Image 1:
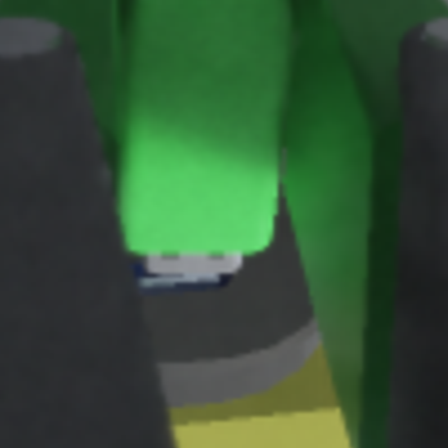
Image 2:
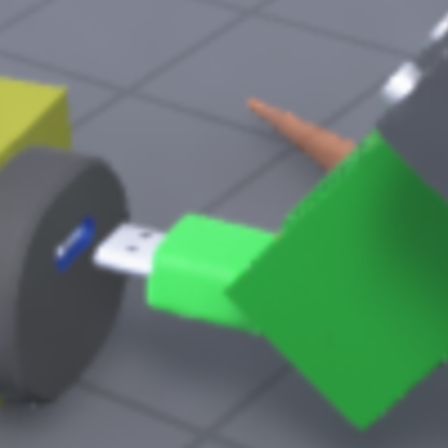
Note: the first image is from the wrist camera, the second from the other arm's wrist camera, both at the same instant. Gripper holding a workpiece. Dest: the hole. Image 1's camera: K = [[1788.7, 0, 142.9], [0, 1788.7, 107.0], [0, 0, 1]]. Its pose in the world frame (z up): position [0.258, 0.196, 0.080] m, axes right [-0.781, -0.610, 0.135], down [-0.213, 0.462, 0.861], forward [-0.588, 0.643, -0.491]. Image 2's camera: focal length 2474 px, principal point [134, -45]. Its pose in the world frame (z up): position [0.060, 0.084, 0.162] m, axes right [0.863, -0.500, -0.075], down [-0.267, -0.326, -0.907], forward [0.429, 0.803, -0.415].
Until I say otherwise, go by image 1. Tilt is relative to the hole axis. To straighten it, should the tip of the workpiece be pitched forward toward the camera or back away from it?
The tip should be pitched back away from the camera.
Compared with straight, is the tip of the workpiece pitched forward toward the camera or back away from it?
The tip is pitched forward toward the camera.
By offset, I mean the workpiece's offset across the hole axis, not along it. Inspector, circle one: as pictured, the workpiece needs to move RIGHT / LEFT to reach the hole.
Left
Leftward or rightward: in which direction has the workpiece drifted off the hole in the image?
Rightward
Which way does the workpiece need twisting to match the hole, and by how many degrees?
Counterclockwise, 7°
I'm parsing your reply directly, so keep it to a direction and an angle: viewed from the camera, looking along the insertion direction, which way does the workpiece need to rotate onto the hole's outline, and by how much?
counterclockwise 7°
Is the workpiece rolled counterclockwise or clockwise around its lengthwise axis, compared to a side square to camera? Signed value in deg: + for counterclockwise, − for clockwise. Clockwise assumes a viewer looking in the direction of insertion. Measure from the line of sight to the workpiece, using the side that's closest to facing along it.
5
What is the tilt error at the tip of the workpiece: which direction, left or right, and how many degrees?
Right, 4°
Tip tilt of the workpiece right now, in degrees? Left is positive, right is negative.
-4°
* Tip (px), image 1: [191, 261]
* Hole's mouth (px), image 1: [180, 274]
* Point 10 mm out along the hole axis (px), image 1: [191, 221]
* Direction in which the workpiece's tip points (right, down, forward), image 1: [-0.01, 0.57, 0.82]
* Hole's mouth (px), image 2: [75, 244]
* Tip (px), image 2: [109, 245]
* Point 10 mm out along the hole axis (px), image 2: [156, 259]
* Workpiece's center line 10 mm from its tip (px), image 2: [193, 266]
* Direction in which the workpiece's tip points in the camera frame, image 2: [-0.92, -0.18, 0.35]
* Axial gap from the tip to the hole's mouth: 4.6 mm
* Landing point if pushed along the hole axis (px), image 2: [72, 238]
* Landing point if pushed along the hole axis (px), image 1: [186, 284]
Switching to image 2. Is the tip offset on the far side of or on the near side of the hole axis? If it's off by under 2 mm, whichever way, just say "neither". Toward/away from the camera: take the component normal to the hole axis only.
neither
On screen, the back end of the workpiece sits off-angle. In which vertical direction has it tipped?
Down
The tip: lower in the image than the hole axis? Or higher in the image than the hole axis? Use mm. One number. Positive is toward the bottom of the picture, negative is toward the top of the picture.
-0.6
